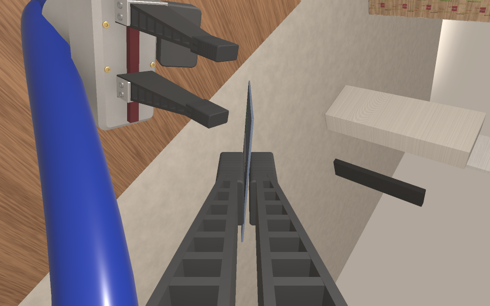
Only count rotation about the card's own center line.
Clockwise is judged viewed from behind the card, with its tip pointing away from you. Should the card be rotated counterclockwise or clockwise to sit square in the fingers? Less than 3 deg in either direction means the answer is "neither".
counterclockwise
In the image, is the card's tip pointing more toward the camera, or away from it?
away
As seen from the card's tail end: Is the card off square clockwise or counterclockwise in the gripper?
clockwise
